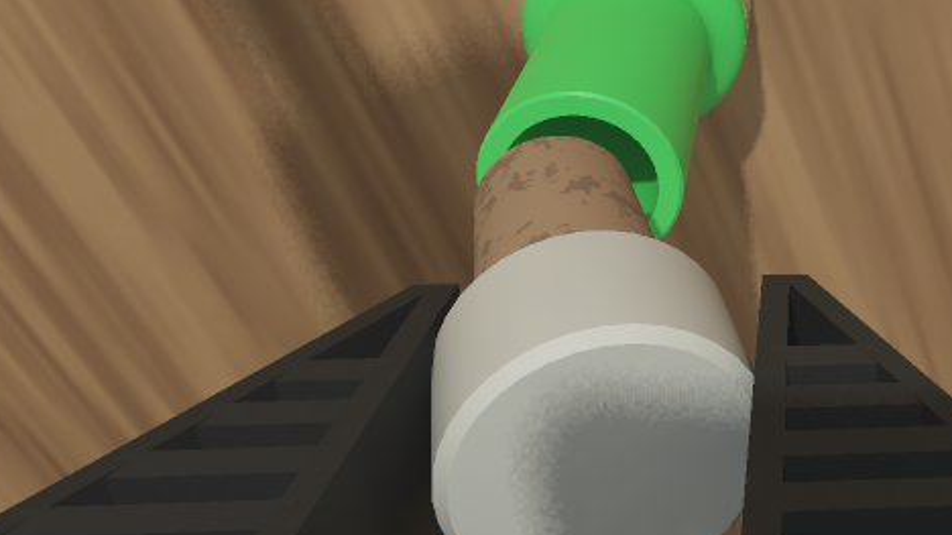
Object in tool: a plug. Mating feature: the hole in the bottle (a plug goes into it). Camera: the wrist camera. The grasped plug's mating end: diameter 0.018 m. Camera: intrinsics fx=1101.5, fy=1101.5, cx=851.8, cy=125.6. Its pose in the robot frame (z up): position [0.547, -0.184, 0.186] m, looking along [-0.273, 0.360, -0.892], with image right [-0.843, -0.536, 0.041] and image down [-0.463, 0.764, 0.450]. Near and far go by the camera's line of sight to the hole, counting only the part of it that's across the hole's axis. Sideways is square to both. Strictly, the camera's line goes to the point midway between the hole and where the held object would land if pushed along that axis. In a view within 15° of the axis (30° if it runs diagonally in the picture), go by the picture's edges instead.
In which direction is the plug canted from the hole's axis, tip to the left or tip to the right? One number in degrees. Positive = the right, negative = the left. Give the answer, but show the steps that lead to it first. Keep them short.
Tip at (555, 206)
30 mm back along its center line: (589, 369)
If it were straight, that would be at (484, 390)
The difference has a component of 91.5 px to the right
At about 12.06 px/mm, that's 91.5 / 12.06 = 7.6 mm
Its back end leans asin(7.6 / 30) = 15° that way, so its tip points to the left
So: -15
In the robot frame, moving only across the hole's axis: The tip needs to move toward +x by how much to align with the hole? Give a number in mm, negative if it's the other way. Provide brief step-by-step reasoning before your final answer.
Move to the right ≈ 1.8 mm, along [-0.99, -0.15, 0.00]
Move further from the camera ≈ 4.3 mm, along [-0.15, 0.99, 0.00]
x: 1.8 × -0.99 + 4.3 × -0.15 = -2.4 mm
So: -2.4
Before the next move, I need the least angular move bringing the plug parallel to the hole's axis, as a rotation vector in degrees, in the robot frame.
[-10, 13, 0]
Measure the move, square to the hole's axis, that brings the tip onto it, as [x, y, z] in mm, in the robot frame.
[-2.4, 4.0, 0.0]
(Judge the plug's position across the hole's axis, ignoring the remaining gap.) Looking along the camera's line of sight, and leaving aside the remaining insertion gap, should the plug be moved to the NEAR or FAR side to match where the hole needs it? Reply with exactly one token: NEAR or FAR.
FAR
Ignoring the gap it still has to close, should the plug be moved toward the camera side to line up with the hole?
No
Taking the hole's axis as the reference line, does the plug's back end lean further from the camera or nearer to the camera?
nearer
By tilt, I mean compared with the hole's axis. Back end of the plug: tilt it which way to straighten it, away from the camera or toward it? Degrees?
Away from the camera, 9°
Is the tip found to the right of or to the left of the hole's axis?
left
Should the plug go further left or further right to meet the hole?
right
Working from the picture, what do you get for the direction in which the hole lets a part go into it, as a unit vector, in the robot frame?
[0.00, 0.00, -1.00]
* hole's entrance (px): (580, 185)
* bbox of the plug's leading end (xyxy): [473, 135, 633, 273]
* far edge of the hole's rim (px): (557, 246)
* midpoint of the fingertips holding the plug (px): (618, 342)
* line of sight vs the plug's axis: 28°
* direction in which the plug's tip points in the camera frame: [-0.33, -0.40, 0.86]
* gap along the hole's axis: 12.8 mm
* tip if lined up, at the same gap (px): (559, 242)
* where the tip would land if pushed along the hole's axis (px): (576, 151)
